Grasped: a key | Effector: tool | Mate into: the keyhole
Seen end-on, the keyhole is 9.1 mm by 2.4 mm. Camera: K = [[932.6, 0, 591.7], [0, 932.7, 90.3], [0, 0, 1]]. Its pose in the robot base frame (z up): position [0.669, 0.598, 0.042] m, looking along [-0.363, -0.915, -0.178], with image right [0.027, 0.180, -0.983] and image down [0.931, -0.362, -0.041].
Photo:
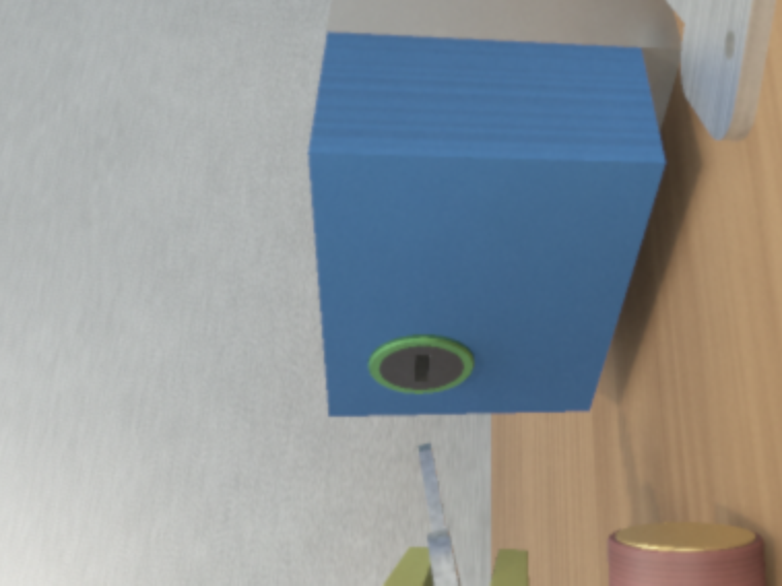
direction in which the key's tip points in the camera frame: [-0.29, -0.61, 0.74]
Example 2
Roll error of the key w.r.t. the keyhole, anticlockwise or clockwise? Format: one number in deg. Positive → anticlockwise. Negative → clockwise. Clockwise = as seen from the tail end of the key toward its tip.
8
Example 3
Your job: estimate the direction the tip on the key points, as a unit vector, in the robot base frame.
[-0.85, -0.50, 0.18]
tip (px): x=425, y=448
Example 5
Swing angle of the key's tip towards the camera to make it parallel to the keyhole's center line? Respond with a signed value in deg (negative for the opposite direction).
5
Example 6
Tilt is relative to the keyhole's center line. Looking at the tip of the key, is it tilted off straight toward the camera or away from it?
Away
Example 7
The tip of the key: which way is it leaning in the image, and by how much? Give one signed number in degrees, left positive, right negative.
10°
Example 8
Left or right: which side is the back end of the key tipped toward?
Right
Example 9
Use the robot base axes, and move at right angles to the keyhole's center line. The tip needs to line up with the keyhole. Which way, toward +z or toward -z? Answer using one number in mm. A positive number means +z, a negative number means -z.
1
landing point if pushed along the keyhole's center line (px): x=427, y=369
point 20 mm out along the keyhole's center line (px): x=418, y=481
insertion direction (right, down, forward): [-0.10, -0.69, 0.72]
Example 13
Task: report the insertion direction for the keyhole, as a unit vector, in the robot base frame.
[-0.90, -0.43, 0.00]
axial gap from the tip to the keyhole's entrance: 14 mm
